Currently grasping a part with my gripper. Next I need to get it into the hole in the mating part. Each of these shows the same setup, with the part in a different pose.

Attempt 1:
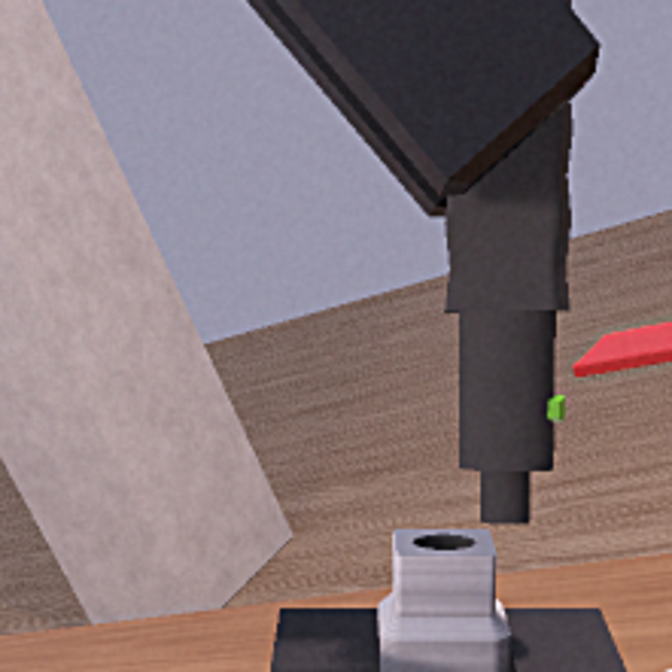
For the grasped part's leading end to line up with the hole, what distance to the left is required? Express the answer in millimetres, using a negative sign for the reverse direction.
5.7
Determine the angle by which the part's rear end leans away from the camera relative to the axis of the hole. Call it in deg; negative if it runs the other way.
10.9
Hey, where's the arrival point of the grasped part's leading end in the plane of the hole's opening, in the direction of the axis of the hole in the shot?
(504, 543)
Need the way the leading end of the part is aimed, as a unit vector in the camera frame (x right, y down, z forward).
[0.01, 0.99, 0.13]

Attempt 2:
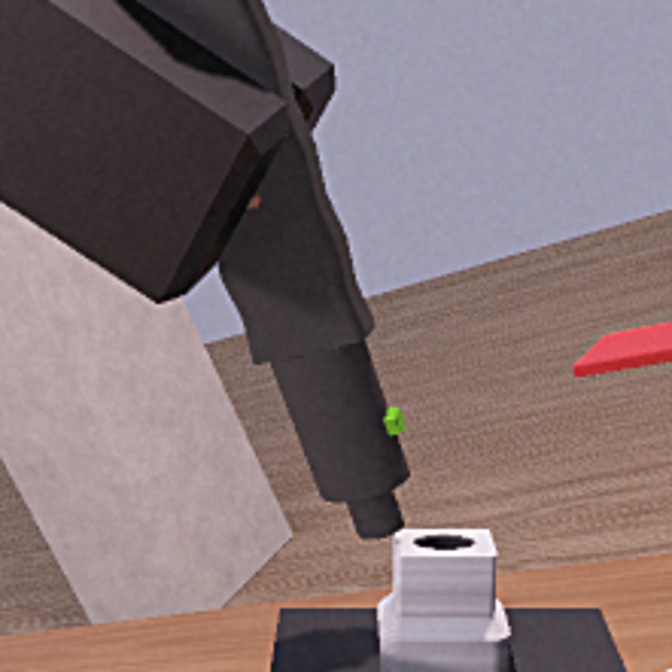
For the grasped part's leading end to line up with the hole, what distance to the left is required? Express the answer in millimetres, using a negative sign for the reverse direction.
-6.0
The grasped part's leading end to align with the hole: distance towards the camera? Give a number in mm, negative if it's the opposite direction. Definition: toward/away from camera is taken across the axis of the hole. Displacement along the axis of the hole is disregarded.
0.7
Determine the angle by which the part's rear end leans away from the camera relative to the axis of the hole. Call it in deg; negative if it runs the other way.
-9.4
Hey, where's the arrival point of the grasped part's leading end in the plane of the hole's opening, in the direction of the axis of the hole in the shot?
(381, 538)
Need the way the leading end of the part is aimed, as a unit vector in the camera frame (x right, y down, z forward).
[0.31, 0.85, 0.43]
